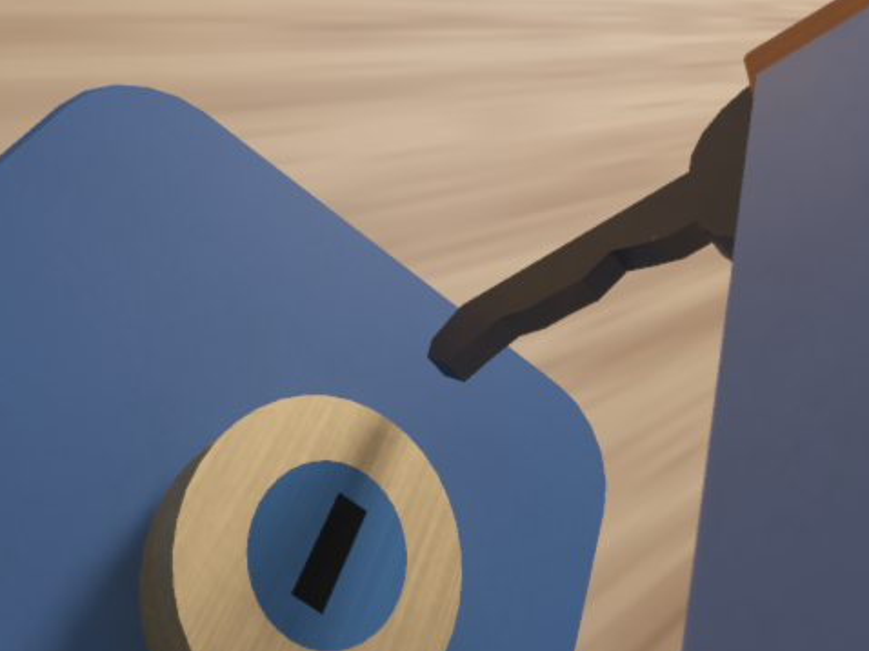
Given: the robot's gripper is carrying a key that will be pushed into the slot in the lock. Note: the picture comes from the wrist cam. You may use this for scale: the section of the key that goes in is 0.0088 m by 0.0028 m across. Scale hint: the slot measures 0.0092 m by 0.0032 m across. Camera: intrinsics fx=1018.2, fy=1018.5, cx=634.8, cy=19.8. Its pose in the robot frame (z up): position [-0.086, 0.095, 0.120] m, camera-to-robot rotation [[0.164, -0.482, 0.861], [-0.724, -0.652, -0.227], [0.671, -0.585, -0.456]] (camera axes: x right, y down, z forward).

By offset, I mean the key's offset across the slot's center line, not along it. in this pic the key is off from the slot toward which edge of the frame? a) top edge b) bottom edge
a

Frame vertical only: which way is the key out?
Toward the top

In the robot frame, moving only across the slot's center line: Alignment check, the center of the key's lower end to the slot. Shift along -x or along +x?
-x

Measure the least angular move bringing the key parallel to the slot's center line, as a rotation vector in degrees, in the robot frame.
[-12, -12, 0]

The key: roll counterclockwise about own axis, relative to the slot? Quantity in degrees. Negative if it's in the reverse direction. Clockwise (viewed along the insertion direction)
0.0

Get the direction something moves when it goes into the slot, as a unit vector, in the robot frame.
[0.00, 0.00, -1.00]

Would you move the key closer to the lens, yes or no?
Yes

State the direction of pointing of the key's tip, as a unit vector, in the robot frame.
[-0.21, 0.21, -0.95]

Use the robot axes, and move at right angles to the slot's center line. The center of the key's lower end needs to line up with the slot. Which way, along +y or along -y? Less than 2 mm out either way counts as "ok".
ok

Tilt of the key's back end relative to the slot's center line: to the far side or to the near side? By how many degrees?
16.8° to the far side

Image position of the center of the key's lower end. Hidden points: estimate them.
(438, 357)

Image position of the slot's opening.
(330, 550)

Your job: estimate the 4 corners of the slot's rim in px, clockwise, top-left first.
(338, 491), (367, 511), (322, 615), (290, 594)

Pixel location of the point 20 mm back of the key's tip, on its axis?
(605, 260)

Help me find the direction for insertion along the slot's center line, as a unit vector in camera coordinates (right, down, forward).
[-0.67, 0.59, 0.46]

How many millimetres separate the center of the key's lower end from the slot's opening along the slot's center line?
3.6 mm

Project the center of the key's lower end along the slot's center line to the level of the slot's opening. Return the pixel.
(417, 372)

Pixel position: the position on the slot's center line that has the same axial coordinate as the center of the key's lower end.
(354, 535)
